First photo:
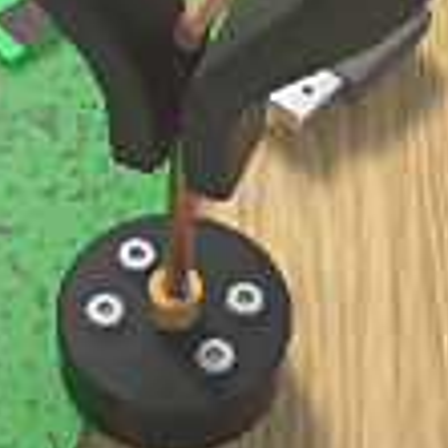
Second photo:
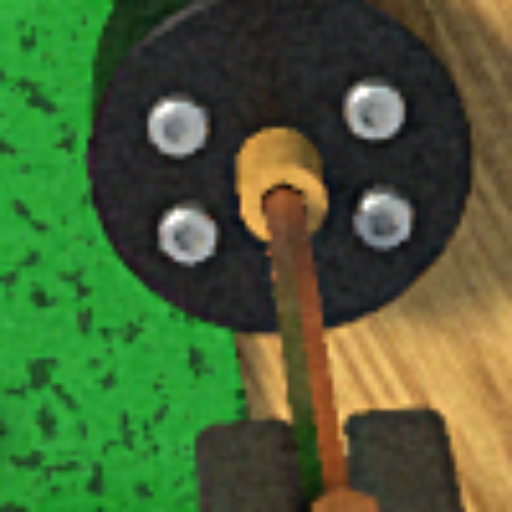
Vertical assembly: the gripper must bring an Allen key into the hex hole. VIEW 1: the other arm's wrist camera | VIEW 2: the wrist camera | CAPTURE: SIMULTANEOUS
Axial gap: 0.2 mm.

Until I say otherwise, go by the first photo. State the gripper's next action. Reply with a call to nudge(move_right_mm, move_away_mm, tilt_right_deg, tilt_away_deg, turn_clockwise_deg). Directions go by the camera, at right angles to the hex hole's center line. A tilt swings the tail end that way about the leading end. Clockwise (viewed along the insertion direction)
nudge(0.0, 0.0, 0, 0, 0)
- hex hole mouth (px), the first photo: [175, 287]
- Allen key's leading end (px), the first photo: [175, 286]
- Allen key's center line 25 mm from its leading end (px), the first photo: [182, 191]
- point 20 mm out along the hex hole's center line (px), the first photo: [180, 212]
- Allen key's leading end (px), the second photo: [283, 205]
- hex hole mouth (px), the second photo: [283, 204]
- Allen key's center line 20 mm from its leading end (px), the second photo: [304, 354]
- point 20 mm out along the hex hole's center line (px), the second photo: [304, 353]
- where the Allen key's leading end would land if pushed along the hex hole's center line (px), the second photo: [283, 204]
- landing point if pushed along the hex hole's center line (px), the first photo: [175, 287]
